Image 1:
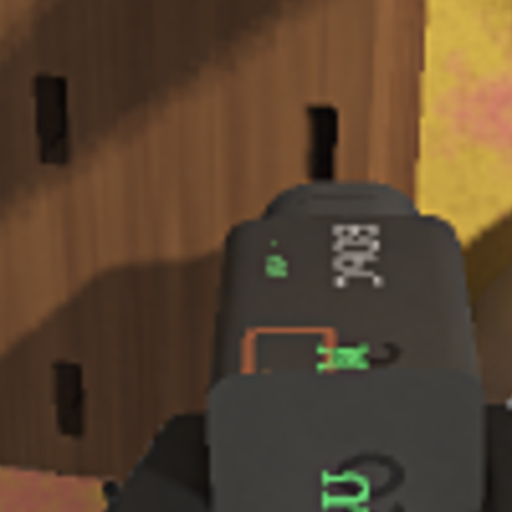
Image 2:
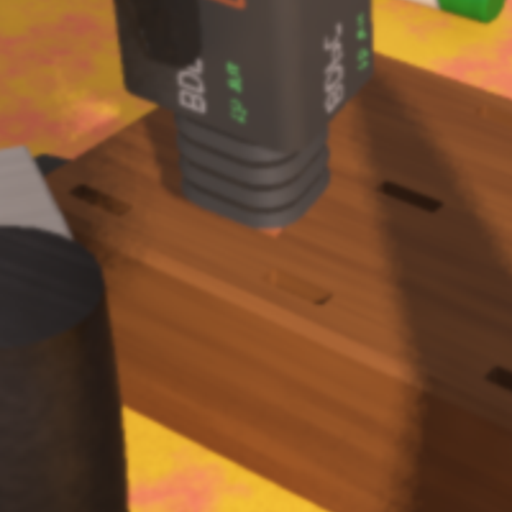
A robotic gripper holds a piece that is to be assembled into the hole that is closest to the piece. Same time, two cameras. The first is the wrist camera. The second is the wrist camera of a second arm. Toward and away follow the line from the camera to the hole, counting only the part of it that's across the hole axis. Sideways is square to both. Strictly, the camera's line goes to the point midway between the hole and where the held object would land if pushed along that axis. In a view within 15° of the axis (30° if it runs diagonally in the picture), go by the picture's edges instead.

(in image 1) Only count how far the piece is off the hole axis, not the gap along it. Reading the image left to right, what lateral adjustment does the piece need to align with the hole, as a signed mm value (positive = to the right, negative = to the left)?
-5.6 mm

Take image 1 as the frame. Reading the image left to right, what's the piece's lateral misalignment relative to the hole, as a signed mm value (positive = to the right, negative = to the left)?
+5.6 mm

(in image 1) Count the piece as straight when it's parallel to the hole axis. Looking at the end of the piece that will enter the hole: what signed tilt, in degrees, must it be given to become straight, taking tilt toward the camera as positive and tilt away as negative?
6°

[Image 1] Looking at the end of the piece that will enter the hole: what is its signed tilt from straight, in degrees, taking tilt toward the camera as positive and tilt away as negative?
-6°

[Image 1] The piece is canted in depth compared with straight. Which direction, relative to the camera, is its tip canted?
Away from the camera

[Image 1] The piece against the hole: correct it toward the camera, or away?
toward the camera

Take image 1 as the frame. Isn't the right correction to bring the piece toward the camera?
Yes

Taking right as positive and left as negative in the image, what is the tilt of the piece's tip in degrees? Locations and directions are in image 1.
-9°
